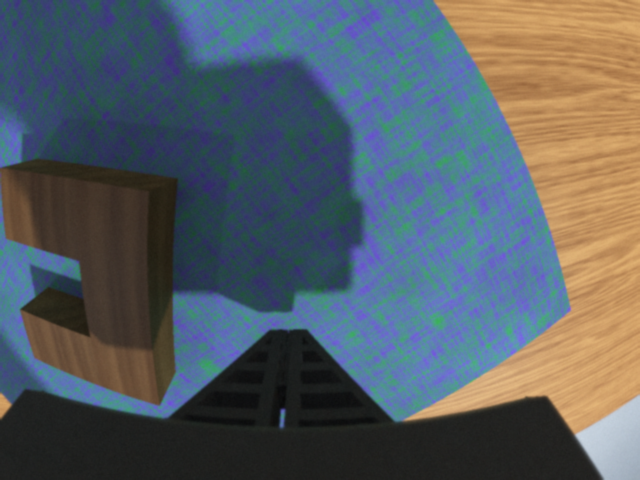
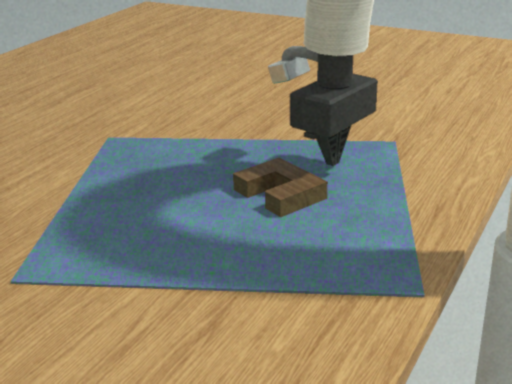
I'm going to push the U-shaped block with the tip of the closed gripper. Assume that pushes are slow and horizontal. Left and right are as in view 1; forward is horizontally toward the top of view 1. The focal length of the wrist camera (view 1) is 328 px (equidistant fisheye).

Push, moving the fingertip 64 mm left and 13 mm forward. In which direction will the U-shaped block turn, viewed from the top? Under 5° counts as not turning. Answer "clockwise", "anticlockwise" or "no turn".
no turn

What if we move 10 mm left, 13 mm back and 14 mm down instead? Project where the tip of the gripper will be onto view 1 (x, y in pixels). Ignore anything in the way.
(267, 346)

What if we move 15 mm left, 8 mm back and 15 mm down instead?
(253, 335)

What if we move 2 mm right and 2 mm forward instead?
(294, 337)
